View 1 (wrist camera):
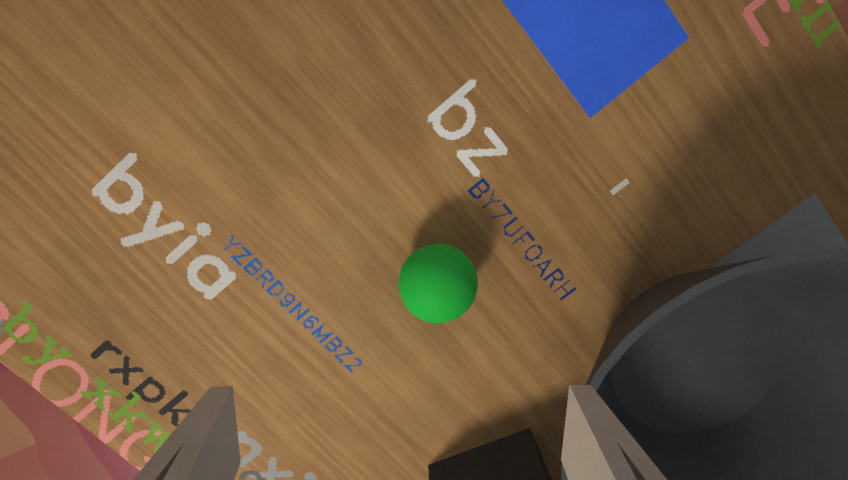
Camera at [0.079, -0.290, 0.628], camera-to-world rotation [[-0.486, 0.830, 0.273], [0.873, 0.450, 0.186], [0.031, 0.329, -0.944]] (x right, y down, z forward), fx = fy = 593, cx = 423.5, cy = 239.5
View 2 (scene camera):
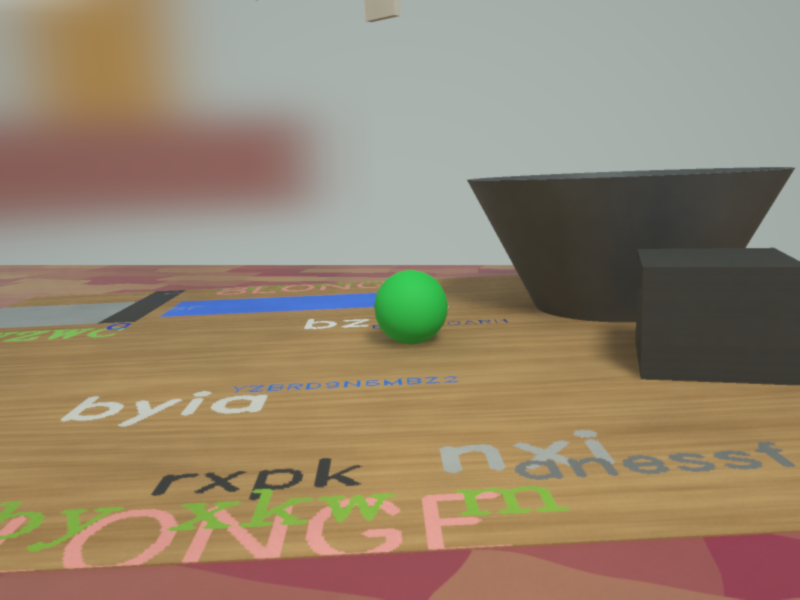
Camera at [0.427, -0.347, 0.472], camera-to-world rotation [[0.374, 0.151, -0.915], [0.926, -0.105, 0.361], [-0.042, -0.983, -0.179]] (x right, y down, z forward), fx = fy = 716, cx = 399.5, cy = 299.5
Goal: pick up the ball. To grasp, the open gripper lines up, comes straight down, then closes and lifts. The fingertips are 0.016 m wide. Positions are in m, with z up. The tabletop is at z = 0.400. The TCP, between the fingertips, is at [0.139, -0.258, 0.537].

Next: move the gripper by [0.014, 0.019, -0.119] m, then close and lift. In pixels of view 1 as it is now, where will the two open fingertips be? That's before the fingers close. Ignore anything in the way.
[351, 278] and [507, 279]

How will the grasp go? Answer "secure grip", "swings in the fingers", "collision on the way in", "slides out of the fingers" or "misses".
secure grip
